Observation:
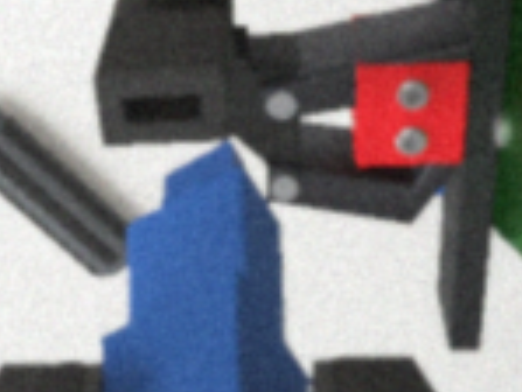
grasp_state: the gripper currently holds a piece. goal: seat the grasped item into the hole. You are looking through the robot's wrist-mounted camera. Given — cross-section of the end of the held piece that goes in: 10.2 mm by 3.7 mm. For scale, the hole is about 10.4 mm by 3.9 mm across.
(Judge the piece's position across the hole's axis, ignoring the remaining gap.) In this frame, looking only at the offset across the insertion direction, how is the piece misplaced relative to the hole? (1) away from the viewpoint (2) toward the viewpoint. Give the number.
1

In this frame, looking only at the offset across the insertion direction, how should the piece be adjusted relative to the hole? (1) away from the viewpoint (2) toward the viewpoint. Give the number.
2

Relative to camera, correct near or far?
Near

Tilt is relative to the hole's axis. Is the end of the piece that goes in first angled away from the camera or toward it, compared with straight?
away

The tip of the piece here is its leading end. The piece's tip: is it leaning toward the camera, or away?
away

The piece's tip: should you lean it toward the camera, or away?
toward

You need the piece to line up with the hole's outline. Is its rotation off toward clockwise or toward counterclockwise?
It's off toward counterclockwise.

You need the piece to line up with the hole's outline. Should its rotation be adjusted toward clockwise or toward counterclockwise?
It should be adjusted toward clockwise.

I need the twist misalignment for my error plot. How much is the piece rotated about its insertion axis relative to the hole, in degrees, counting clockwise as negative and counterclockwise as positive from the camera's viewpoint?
26°

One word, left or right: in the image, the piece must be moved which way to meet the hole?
left

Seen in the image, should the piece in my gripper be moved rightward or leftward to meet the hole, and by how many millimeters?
Leftward, 6.3 mm

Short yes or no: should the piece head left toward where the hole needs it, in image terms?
Yes

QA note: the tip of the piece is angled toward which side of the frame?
Left

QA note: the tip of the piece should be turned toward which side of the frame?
Right

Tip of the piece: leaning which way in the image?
Left
